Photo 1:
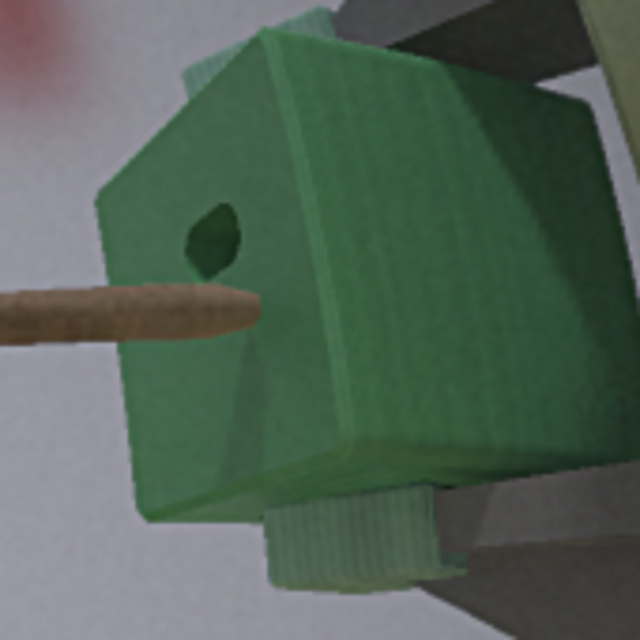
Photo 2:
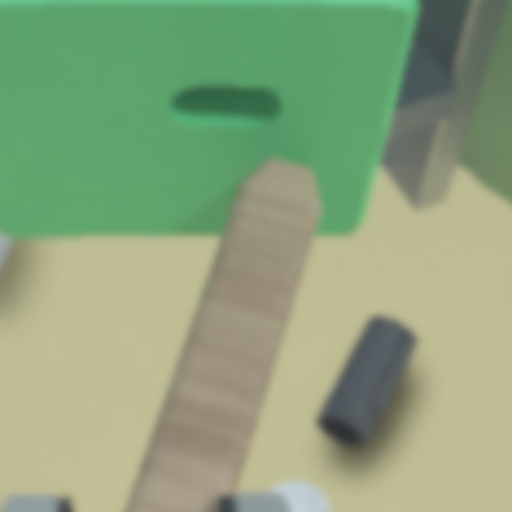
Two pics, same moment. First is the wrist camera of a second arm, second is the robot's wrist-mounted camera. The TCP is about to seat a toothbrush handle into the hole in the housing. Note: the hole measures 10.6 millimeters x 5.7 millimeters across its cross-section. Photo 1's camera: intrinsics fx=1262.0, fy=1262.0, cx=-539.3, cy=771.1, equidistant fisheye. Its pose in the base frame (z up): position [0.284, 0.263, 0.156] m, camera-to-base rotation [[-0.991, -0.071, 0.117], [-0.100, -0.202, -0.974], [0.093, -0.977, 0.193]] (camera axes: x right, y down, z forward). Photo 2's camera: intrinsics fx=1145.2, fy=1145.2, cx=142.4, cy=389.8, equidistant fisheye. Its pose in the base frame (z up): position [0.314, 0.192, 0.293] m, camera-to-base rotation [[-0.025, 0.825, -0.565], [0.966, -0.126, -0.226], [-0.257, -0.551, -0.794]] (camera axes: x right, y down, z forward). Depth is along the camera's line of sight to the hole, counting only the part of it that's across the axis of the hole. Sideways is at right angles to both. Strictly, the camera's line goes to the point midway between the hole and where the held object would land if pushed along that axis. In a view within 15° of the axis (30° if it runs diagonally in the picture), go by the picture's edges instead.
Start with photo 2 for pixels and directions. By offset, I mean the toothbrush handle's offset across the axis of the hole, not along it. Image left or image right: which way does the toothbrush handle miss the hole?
Image right

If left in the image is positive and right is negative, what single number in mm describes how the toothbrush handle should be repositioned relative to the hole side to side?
+5.6 mm

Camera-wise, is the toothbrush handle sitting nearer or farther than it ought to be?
farther

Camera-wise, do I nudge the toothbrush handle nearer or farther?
nearer

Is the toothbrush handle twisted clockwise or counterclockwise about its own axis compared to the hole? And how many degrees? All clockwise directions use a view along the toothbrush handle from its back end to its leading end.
Clockwise, 2°

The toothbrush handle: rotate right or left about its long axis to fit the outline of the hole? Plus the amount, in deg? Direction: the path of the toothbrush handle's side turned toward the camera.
Left, 2°

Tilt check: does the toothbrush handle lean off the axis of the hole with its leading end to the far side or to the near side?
Far side

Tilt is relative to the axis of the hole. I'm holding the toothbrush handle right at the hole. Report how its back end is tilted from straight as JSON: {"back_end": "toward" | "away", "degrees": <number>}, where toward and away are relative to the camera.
{"back_end": "toward", "degrees": 3}

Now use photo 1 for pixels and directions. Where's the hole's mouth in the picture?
(211, 244)

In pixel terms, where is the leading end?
(254, 311)

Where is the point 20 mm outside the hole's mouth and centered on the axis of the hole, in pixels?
(4, 230)

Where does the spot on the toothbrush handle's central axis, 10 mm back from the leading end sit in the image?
(138, 313)

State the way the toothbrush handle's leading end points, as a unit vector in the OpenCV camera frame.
[0.92, -0.02, -0.40]

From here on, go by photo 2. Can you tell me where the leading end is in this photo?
(289, 169)

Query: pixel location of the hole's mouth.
(225, 106)

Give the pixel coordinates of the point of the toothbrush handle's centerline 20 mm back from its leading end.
(236, 334)

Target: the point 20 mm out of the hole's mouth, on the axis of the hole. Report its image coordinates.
(237, 287)

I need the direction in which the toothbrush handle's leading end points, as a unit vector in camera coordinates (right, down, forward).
[0.31, -0.84, 0.45]

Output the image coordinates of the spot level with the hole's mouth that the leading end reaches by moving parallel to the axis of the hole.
(288, 162)

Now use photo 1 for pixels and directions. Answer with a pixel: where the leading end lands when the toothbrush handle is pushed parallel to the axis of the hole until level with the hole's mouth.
(263, 312)

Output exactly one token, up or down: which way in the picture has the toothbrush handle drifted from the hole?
down

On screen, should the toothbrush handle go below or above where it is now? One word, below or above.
above
